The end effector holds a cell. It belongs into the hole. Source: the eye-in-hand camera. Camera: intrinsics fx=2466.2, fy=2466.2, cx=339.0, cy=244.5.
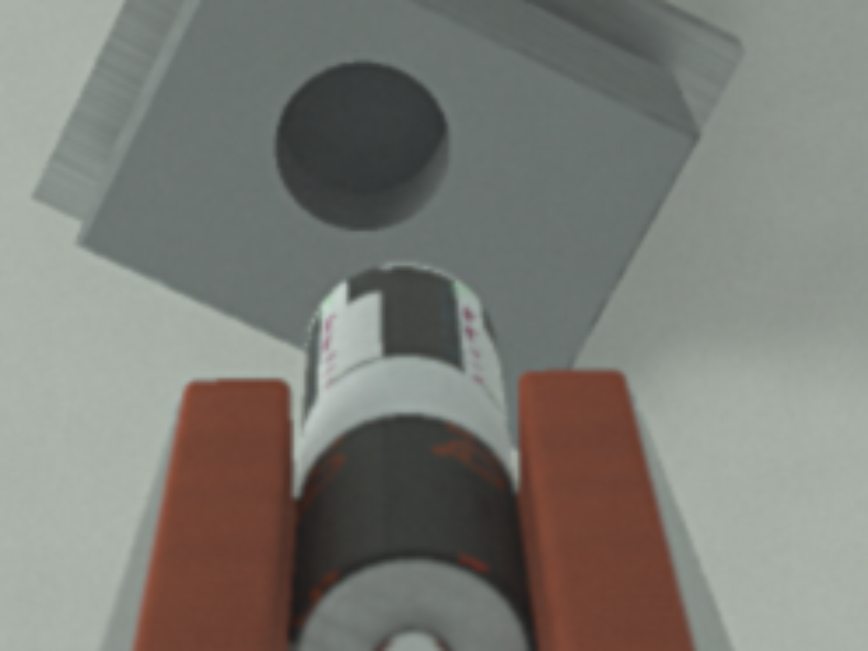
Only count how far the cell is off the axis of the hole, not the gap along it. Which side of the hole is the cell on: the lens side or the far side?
the far side

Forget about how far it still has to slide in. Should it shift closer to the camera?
Yes

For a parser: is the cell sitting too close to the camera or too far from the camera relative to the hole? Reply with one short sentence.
It is too far from the camera.

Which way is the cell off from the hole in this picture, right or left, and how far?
Right, 3 mm

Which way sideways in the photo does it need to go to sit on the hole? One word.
left
